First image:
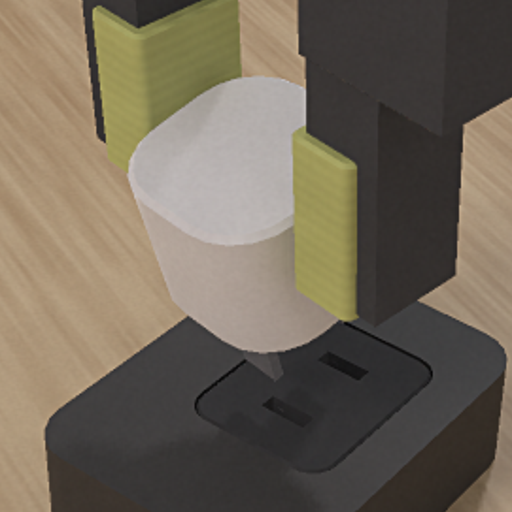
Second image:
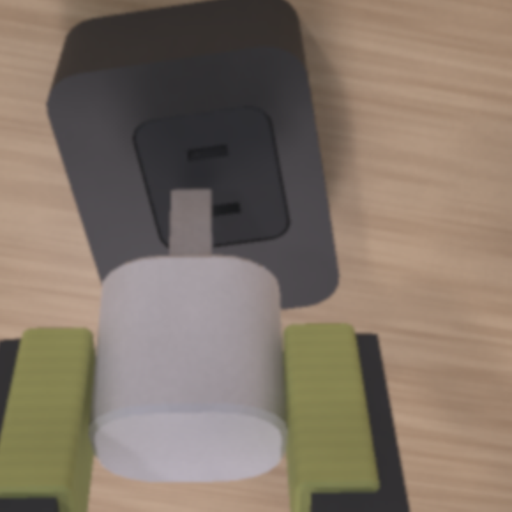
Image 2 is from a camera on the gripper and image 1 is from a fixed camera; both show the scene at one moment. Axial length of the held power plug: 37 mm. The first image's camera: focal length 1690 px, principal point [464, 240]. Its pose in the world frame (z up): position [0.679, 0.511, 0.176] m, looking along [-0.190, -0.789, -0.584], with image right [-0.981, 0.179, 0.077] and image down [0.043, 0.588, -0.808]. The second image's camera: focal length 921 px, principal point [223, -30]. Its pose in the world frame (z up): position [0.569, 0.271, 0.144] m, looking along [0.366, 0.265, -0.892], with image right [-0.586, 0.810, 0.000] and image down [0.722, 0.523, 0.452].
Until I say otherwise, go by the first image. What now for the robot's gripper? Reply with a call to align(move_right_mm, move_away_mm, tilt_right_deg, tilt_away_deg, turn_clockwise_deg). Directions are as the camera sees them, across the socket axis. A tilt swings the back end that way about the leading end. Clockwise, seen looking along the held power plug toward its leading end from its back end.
align(2.7, -2.1, 11, 11, -9)
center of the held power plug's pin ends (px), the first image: [298, 339]
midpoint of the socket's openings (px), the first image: [315, 388]
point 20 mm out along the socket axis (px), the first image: [319, 276]
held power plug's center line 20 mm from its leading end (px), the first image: [270, 244]
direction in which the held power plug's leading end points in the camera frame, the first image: [0.11, 0.67, 0.74]
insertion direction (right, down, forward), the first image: [-0.08, 0.81, 0.58]
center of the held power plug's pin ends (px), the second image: [192, 212]
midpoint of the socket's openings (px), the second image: [213, 182]
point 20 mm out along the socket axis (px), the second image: [212, 267]
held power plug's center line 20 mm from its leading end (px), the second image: [190, 328]
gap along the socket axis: 7.1 mm
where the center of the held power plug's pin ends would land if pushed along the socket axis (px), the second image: [193, 184]
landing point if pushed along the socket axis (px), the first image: [297, 378]
